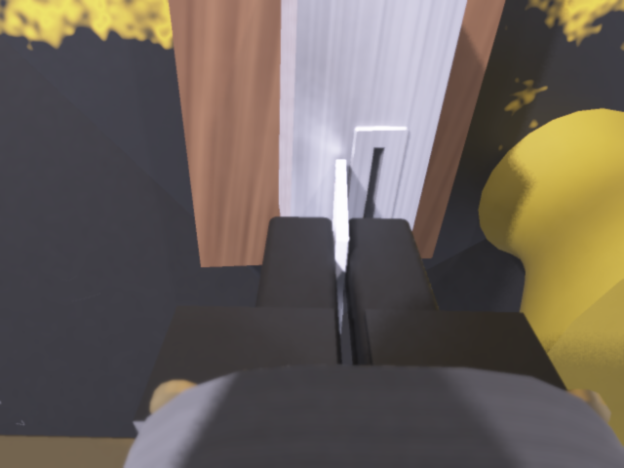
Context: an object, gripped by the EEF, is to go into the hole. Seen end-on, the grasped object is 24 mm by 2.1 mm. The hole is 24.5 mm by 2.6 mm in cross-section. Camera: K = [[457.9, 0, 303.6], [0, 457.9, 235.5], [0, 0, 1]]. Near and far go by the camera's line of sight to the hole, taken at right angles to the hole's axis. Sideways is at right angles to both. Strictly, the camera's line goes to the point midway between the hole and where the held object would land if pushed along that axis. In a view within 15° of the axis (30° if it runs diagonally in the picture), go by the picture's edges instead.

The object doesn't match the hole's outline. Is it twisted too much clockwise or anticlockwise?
anticlockwise

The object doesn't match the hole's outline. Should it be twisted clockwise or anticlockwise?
clockwise

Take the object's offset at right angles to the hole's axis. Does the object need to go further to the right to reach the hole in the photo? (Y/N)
Y

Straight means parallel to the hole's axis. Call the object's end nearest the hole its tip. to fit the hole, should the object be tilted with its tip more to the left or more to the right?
left

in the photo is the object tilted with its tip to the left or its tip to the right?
right

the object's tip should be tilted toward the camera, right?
yes
